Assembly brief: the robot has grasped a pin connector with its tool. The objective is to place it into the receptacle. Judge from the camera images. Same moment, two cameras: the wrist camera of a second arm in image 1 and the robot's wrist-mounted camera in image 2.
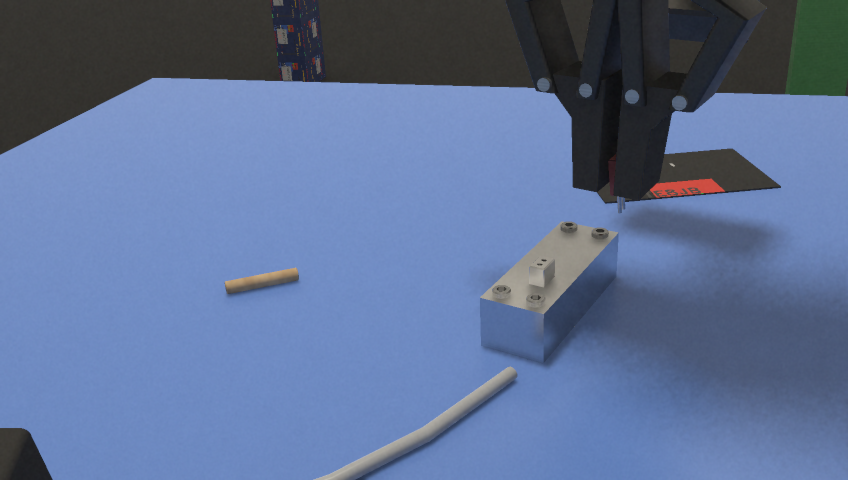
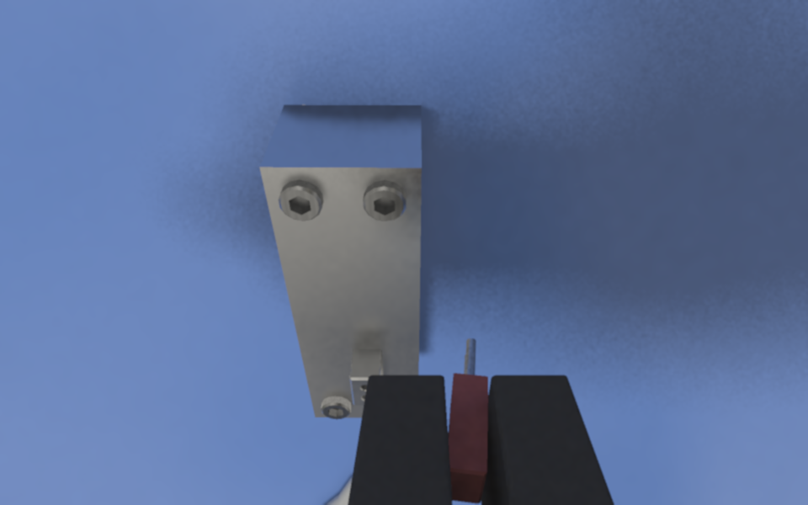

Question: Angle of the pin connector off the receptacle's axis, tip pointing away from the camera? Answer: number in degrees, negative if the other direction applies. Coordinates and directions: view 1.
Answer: -2
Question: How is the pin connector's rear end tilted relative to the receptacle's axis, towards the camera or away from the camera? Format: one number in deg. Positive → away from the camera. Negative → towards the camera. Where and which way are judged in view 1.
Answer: 2
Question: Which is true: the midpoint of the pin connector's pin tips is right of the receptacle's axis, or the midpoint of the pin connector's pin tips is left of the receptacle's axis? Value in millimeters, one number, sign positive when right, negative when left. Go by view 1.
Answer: 26.9
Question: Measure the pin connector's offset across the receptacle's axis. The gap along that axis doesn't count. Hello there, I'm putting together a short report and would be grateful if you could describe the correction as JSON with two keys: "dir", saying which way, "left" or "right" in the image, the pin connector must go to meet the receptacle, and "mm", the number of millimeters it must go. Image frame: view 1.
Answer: {"dir": "left", "mm": 26.9}
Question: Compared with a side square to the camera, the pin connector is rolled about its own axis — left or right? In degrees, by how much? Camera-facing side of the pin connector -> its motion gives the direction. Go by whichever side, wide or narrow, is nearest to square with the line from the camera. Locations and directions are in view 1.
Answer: Unclear from this view: probably between 32° left and 2° right. A closer look or another angle would help.
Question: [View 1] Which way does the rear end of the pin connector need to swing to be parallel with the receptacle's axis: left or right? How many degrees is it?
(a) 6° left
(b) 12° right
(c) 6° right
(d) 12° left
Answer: c
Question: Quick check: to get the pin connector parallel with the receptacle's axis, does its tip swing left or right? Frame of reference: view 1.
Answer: left
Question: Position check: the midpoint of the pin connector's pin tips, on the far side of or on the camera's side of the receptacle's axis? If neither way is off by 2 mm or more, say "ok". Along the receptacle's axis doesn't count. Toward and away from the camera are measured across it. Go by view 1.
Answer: far side
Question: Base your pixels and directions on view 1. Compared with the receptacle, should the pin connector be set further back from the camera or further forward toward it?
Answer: Further forward
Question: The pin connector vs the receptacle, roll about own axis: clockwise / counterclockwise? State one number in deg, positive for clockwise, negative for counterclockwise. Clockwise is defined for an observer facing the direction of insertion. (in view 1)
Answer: 0
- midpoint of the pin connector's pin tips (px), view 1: (621, 210)
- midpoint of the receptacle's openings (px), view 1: (542, 262)
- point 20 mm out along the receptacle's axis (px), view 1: (542, 209)
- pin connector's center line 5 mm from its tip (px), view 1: (620, 197)
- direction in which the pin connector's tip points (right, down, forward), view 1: [0.14, 0.91, 0.38]
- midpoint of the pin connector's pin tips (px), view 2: (470, 348)
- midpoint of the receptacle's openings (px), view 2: (365, 393)
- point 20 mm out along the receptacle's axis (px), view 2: (357, 496)
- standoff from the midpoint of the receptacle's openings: 11.2 mm
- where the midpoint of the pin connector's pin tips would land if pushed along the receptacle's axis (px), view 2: (465, 292)
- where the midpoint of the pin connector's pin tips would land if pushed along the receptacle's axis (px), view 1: (620, 239)
